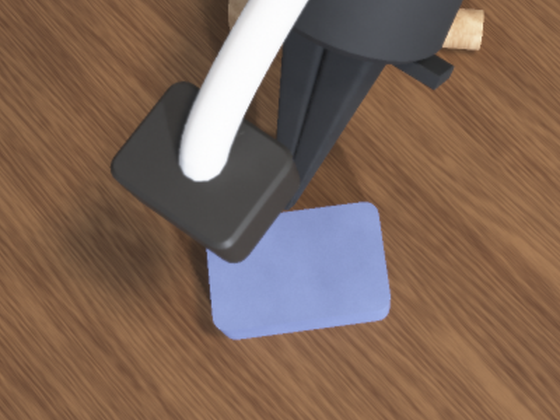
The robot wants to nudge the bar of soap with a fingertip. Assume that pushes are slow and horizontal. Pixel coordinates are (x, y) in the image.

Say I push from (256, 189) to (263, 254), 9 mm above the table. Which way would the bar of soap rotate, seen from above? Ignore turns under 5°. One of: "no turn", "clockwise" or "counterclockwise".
counterclockwise

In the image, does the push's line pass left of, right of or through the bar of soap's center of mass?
Left of it

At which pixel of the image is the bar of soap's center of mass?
(299, 271)

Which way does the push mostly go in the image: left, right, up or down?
down
